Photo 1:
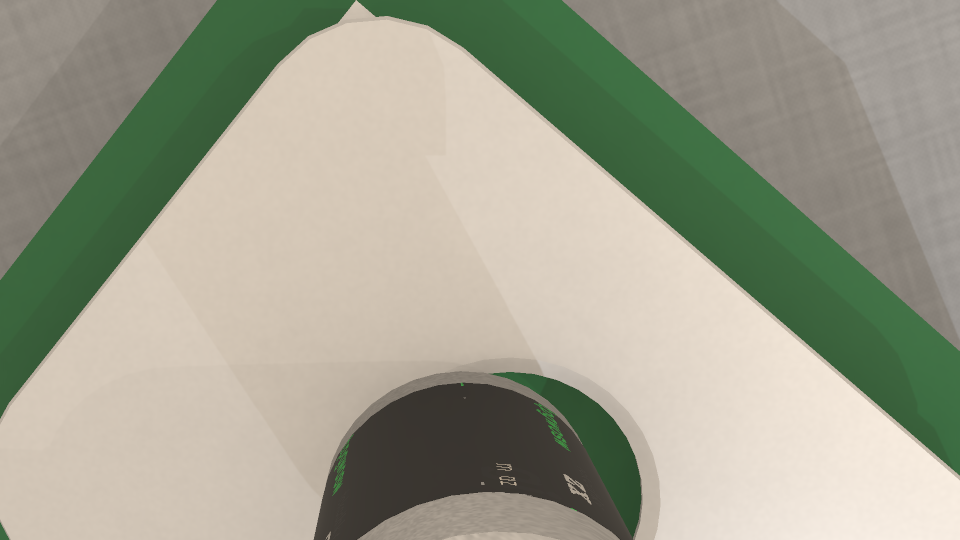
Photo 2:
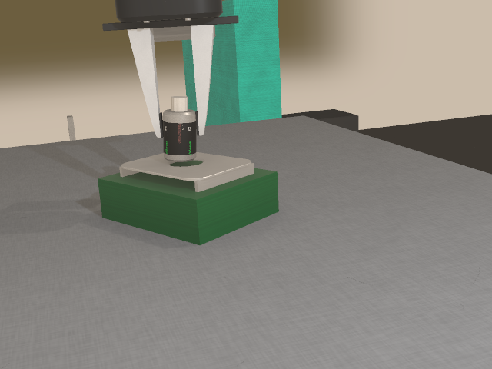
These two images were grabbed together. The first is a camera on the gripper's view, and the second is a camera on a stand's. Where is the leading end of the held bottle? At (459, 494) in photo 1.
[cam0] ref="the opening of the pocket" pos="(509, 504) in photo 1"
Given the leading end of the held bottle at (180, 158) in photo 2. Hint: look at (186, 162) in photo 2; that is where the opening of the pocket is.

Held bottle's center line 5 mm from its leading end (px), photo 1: (462, 513)
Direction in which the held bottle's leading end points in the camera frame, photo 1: [-0.08, -0.16, 0.98]
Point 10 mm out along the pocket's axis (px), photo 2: (185, 151)
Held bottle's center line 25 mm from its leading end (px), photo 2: (179, 131)
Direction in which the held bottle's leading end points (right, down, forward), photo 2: [-0.02, 0.96, 0.26]
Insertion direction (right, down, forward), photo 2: [0.06, 0.96, 0.26]
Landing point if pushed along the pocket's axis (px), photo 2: (180, 161)
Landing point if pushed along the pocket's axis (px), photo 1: (459, 485)

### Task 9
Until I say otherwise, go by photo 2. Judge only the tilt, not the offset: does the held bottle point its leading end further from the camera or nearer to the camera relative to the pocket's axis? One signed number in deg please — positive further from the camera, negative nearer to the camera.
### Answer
1

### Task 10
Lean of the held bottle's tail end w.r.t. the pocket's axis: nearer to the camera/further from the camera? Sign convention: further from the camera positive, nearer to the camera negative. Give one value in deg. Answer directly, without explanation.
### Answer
-1

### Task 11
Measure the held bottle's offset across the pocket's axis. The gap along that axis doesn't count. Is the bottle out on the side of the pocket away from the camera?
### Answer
Yes

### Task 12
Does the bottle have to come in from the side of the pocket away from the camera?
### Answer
Yes

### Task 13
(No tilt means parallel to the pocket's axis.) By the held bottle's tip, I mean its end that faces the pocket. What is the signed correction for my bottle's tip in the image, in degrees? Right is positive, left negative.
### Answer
4°

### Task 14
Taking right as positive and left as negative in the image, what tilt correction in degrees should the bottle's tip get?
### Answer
4°
